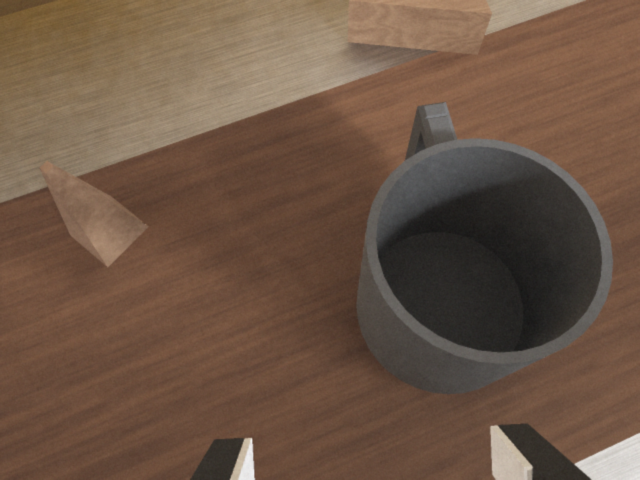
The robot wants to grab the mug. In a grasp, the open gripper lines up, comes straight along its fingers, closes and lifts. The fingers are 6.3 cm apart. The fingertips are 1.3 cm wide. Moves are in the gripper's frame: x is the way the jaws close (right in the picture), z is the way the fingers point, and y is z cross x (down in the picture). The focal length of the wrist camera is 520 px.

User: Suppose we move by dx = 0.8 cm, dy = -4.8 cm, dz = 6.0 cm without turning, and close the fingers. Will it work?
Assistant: Yes.
